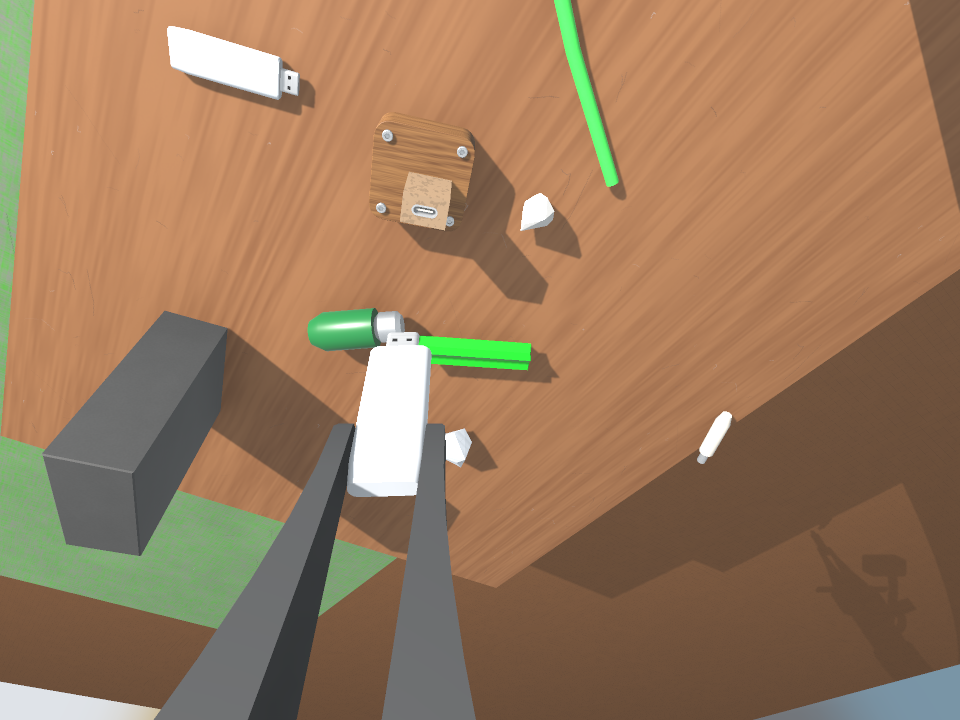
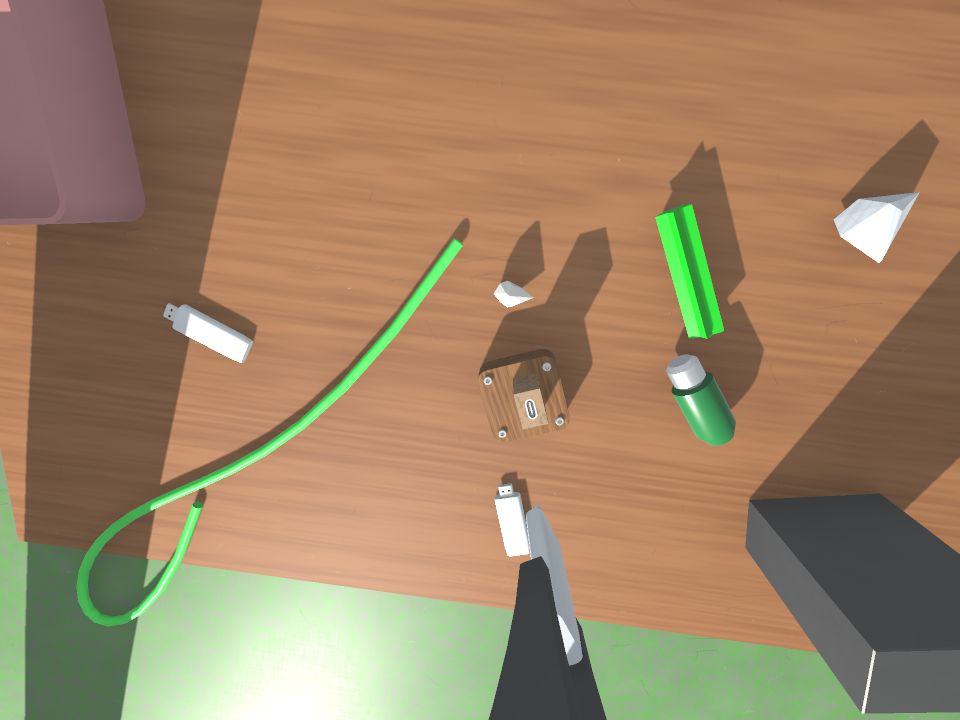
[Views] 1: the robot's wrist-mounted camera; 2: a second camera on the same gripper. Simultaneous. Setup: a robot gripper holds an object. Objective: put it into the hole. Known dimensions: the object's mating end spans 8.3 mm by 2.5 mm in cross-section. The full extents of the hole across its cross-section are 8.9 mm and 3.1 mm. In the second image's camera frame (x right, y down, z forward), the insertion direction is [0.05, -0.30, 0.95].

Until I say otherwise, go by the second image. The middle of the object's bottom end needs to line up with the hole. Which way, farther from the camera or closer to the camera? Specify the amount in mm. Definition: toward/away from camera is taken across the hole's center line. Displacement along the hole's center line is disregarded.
0.2 mm farther
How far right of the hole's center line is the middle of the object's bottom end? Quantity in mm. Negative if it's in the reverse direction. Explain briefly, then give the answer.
Tip at [540, 515], hole at [531, 409]
Gap along the axis ≈ 82.5 mm
Pushed straight in, it lands at [528, 409]
Its miss has a component of 2.2 px left
Scale that way ≈ 2.15 px/mm
Offset = 2.2 / 2.15 = 1.0 mm
=> -1.0
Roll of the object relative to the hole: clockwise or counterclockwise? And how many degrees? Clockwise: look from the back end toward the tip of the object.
12 degrees counterclockwise
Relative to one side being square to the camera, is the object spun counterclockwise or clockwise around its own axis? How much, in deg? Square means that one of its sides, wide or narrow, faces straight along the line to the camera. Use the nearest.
17 degrees counterclockwise
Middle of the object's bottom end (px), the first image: [403, 335]
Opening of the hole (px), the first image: [424, 211]
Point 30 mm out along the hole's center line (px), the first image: [418, 246]
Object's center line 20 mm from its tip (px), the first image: [396, 389]
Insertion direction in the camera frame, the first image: [-0.01, -0.64, 0.77]
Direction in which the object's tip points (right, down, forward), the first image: [-0.03, -0.67, 0.74]
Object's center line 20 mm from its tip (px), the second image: [547, 558]
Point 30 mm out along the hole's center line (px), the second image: [534, 438]
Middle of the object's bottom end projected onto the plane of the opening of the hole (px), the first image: [425, 209]
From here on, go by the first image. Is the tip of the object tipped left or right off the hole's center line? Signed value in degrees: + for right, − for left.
-2
